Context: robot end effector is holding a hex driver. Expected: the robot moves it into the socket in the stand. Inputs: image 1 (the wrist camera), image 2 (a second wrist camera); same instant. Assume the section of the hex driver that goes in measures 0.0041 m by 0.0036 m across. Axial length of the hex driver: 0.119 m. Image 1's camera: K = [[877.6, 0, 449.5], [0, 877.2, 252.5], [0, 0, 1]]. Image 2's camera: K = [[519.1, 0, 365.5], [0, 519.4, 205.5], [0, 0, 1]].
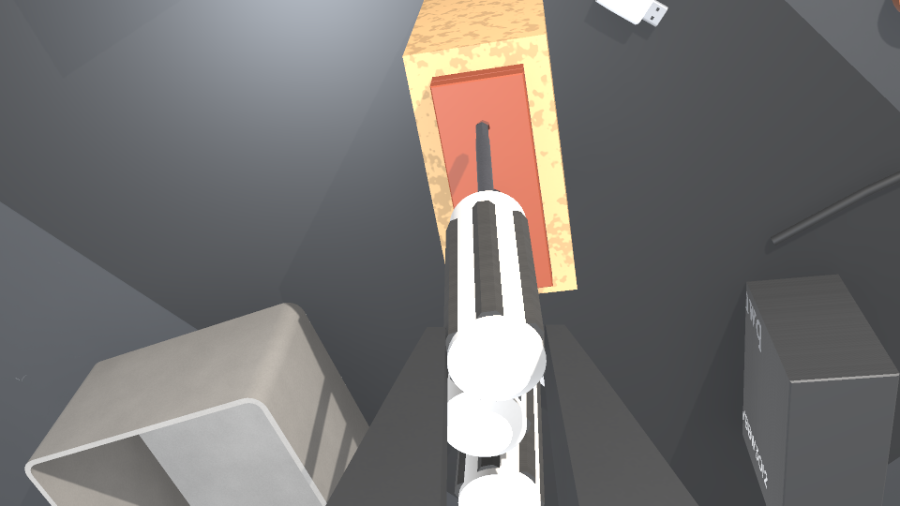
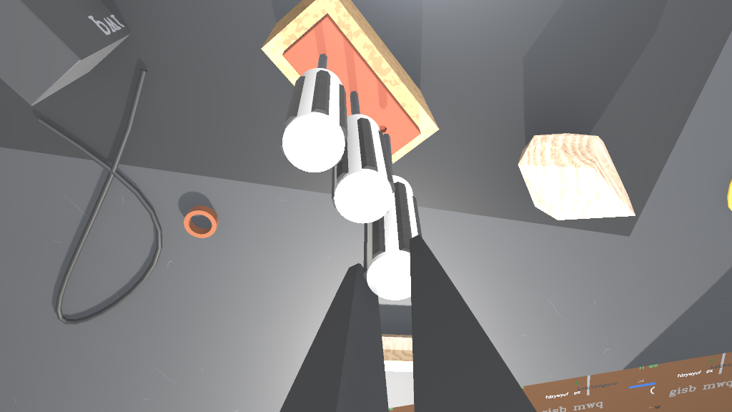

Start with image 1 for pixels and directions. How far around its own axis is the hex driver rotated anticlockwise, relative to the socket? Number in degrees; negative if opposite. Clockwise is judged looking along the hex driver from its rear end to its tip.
-8

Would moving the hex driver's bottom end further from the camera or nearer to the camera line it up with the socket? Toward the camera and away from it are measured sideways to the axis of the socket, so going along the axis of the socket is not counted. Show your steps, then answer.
Image 1: tip at (481, 127), socket at (483, 126)
Image 2: tip at (386, 136), socket at (382, 129)
Let g be the gap along the axis, d the offset away from image 1's camera, and s the offset to the right in image 1
s ≈ -0.4 mm
In image 1 it looks 0.5 mm out along the axis: 0.36 g + 0.93 d = 0.5
In image 2 it looks 4.1 mm out along the axis: 0.35 g - 0.91 d + 0.2 s = 4.1
Solving: g = 6.6 mm, d = -2.0 mm
So: Further

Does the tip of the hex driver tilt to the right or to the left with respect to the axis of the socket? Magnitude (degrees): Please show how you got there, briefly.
Tip at (481, 127)
50 mm back along its center line: (486, 202)
If it were straight, that would be at (474, 201)
The difference has a component of 11.9 px to the right
At about 4.0 px/mm, that's 11.9 / 4.0 = 3.0 mm
Its rear end leans asin(3.0 / 50) = 3° that way, so its tip points to the left
So: Left, 3°
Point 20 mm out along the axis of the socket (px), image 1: (481, 152)
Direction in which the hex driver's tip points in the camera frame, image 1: [0.01, -0.50, 0.87]
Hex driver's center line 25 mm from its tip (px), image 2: (387, 157)
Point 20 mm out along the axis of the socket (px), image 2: (385, 143)
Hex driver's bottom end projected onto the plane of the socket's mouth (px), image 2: (385, 132)
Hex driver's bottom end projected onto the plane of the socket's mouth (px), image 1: (482, 120)

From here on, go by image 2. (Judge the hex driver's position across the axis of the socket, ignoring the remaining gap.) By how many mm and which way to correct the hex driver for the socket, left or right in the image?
0.9 mm left
